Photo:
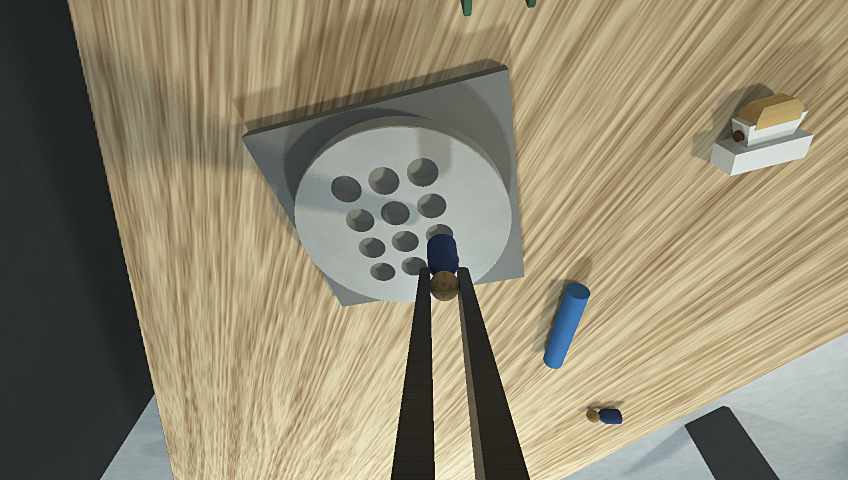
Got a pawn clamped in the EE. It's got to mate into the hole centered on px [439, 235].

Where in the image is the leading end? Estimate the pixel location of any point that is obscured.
(441, 244)
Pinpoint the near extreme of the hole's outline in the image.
(438, 224)
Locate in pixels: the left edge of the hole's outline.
(425, 236)
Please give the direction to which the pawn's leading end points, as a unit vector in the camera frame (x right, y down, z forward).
[0.00, -0.63, 0.78]
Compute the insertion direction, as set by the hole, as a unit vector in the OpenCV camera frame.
[0.00, -0.63, 0.78]
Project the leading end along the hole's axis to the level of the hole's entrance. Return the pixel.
(440, 222)
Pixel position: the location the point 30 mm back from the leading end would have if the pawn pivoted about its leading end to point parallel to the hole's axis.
(444, 287)
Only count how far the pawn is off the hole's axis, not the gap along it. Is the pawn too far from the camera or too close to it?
Too close to the camera, by 9 mm.
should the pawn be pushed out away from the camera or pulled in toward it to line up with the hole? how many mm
pushed out away from the camera, 9 mm
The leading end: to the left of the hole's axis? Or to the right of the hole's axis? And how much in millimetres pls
right, 1 mm
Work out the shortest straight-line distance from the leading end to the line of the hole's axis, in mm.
9 mm
